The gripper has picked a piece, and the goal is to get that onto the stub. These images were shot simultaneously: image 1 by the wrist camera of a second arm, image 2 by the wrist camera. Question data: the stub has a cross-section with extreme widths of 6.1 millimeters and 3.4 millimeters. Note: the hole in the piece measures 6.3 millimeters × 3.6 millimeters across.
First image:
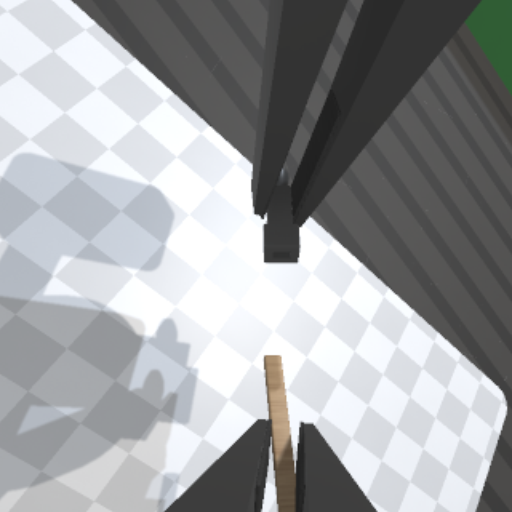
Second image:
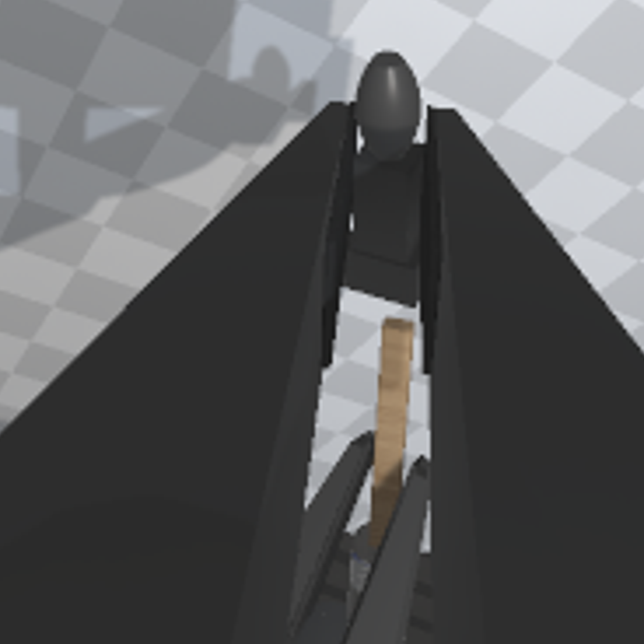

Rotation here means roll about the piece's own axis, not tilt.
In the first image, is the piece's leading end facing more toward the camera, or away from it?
Toward
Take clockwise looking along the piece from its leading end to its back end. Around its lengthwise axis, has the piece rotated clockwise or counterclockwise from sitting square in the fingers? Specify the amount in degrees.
Counterclockwise, 19°
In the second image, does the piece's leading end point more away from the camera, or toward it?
Away
